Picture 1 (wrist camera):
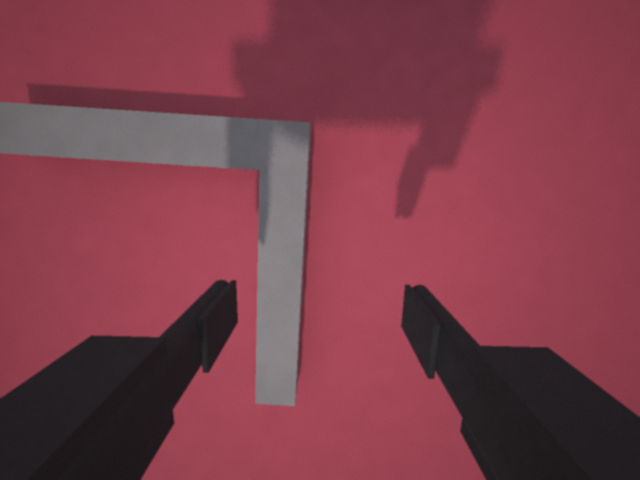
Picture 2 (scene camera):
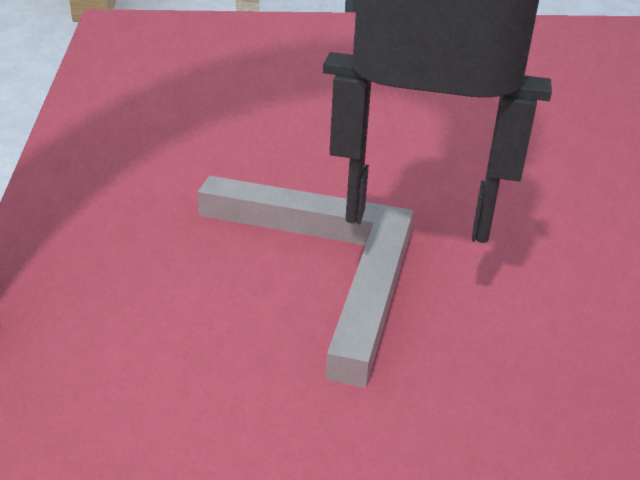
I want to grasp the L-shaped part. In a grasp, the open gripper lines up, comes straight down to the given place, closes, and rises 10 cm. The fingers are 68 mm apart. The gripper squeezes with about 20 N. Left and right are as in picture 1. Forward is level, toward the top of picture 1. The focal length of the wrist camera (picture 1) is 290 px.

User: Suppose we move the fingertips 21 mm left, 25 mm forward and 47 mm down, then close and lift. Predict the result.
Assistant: It's held firmly, and lifts cleanly.
